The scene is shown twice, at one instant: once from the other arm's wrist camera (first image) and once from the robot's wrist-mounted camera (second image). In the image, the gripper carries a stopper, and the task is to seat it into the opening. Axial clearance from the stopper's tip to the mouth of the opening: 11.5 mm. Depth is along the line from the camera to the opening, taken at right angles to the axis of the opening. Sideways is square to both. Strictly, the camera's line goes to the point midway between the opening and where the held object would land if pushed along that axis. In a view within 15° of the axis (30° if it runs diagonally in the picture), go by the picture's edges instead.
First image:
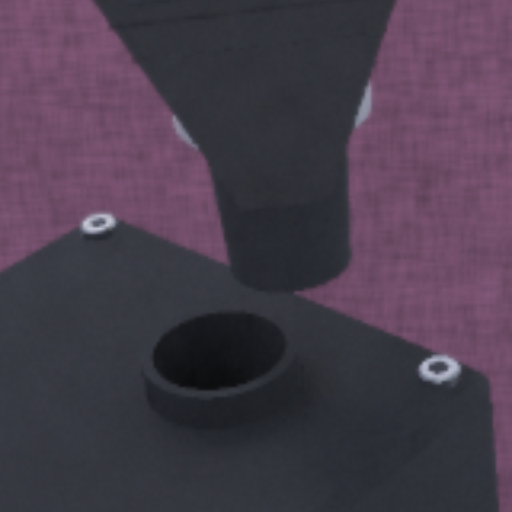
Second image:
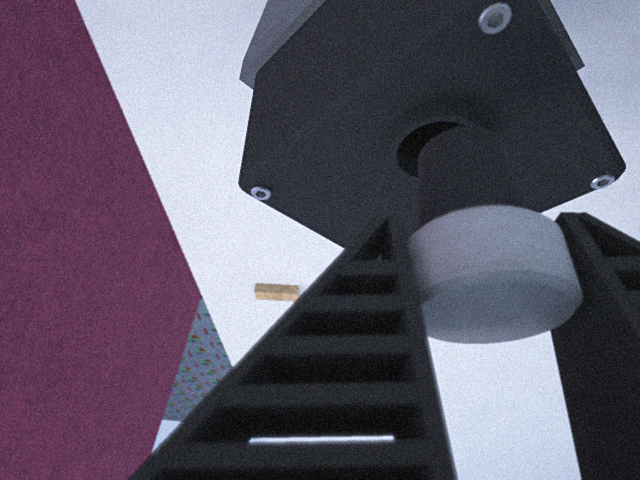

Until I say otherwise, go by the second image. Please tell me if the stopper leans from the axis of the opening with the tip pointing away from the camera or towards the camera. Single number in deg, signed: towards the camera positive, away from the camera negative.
-1
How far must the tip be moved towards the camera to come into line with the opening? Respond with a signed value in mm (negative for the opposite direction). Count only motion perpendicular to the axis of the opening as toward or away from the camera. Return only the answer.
-9
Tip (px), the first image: [290, 261]
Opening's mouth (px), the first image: [219, 349]
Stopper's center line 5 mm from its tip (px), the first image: [286, 223]
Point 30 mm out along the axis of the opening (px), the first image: [186, 129]
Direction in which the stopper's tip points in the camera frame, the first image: [0.12, 0.90, 0.42]
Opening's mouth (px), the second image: [435, 152]
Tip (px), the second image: [459, 158]
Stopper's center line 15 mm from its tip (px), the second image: [473, 229]
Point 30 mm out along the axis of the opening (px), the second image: [460, 280]
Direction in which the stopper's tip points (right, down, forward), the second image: [0.04, -0.84, 0.55]
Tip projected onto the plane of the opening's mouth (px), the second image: [449, 113]
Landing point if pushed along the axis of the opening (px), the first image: [300, 342]
